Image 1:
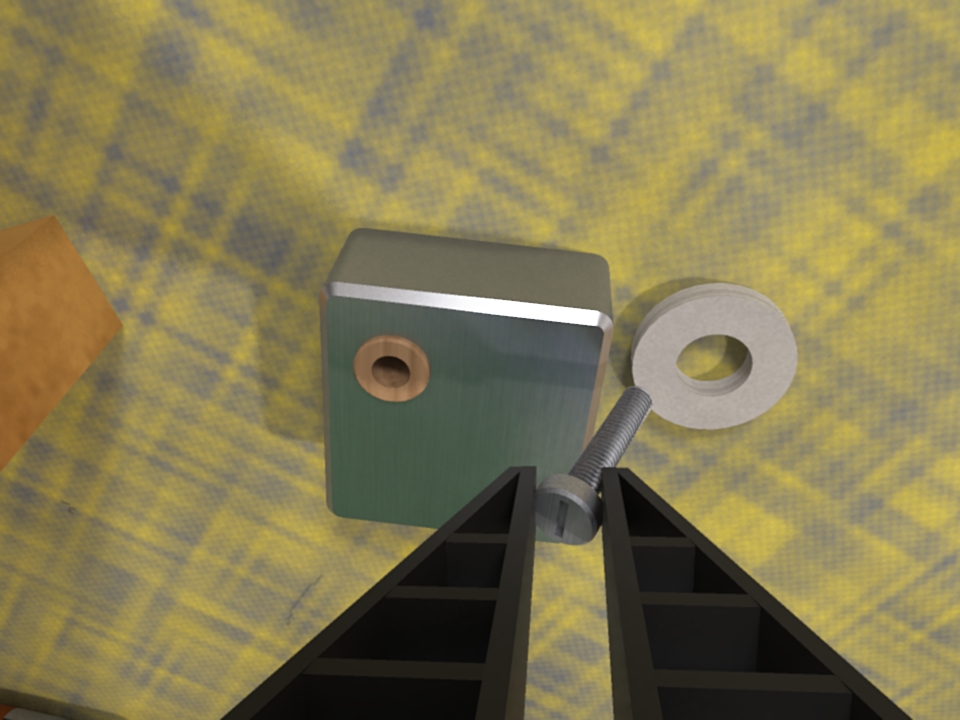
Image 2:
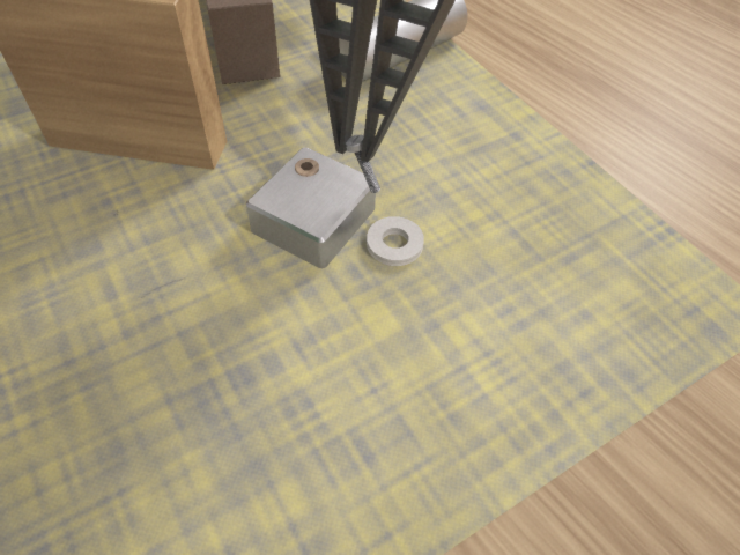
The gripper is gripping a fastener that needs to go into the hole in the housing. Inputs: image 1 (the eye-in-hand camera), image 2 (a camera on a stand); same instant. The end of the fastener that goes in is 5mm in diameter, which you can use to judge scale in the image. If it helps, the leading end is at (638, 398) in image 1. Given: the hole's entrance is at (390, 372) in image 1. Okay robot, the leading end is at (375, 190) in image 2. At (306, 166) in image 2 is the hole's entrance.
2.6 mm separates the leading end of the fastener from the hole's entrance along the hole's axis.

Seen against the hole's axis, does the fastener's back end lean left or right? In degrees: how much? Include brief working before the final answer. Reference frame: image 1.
Leading end at (638, 398)
20 mm back along its center line: (587, 478)
If it were straight, that would be at (647, 487)
The difference has a component of 58.9 px left
At about 7.49 px/mm, that's 58.9 / 7.49 = 7.9 mm
Its back end leans asin(7.9 / 20) = 23° that way, so its leading end points right
Final answer: left, 23 degrees

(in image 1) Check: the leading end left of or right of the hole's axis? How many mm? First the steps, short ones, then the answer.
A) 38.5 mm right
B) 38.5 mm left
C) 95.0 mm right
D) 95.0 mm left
Leading end at (638, 398), hole at (390, 372)
Gap along the axis ≈ 2.6 mm
Pushed straight in, it lands at (637, 388)
Its miss has a component of 246.8 px right
Scale that way ≈ 6.41 px/mm
Offset = 246.8 / 6.41 = 38.5 mm
Final answer: A

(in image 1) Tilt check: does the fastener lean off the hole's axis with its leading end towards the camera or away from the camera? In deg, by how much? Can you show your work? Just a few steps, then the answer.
If it were straight, the fastener would be seen about 37° from end-on
It's seen about 40° from end-on
Its back end leans 40 - 37 = 3° away from the camera, so its leading end points towards the camera
Final answer: towards, 3 degrees

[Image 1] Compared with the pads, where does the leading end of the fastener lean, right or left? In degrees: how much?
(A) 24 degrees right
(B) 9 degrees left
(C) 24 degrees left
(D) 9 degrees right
A
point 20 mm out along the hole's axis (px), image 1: (365, 454)
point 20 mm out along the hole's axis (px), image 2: (304, 134)
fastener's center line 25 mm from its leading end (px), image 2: (357, 147)
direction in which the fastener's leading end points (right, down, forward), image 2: [0.33, 0.69, 0.65]
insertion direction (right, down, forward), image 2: [-0.03, 0.60, 0.80]
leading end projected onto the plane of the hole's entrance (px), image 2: (375, 194)

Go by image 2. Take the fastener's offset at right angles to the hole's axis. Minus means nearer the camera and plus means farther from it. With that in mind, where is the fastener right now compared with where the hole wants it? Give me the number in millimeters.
-19.5 mm

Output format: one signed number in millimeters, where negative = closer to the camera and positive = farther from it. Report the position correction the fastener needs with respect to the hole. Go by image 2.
19.5
